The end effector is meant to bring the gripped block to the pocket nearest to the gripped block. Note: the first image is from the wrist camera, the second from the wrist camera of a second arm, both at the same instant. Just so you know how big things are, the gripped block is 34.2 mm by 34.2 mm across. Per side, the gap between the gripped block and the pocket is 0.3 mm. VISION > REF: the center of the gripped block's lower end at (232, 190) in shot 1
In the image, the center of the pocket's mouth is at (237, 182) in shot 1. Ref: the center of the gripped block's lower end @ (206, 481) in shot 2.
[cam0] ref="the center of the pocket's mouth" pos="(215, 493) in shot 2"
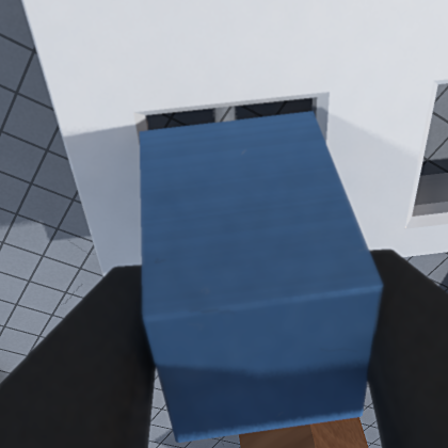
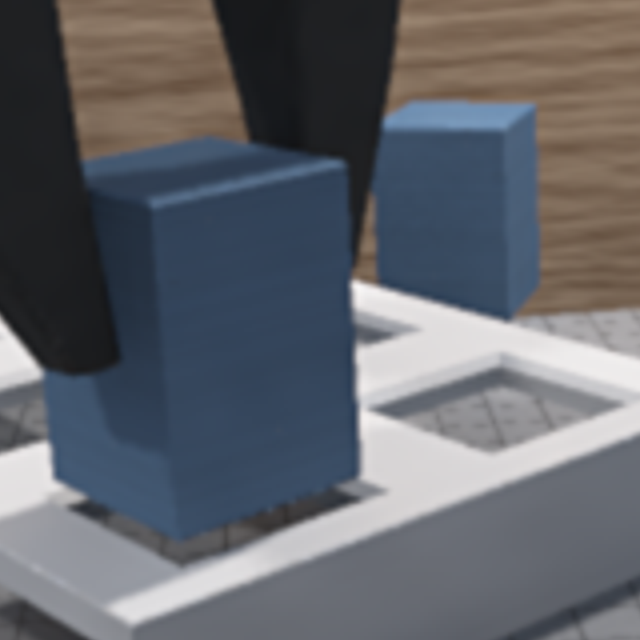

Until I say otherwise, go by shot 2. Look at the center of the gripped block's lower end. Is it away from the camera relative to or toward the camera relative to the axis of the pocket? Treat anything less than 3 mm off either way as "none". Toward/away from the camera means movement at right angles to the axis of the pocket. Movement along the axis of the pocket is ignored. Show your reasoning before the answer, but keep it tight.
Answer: Shot 2: leading end at (206, 481), pocket at (215, 493)
Shot 1: leading end at (232, 190), pocket at (237, 182)
Let g be the gap along the axis, d the offset away from shot 2's camera, and s the offset to the right in shot 2
s ≈ -1.1 mm
In shot 2 it looks 2.0 mm out along the axis: 0.93 g + 0.37 d = 2.0
In shot 1 it looks 1.3 mm out along the axis: 0.59 g - 0.62 d + 0.51 s = 1.3
Solving: g = 2.4 mm, d = -0.7 mm
So: none
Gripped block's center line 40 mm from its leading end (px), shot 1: (259, 330)
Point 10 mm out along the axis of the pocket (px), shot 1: (243, 211)
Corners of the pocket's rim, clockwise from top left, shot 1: (145, 120), (319, 101), (312, 233), (168, 250)
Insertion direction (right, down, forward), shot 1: [-0.13, -0.71, 0.69]
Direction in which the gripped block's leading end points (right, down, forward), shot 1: [-0.13, -0.71, 0.69]
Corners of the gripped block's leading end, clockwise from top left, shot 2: (58, 483), (229, 428), (357, 478), (179, 542)
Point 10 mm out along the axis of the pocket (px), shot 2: (210, 432)
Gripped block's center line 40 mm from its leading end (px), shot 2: (187, 229)
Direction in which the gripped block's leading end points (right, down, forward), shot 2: [0.05, 0.96, 0.26]
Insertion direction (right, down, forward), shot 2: [0.05, 0.96, 0.26]
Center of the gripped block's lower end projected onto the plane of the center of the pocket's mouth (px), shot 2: (207, 495)
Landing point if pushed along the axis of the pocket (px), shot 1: (231, 183)
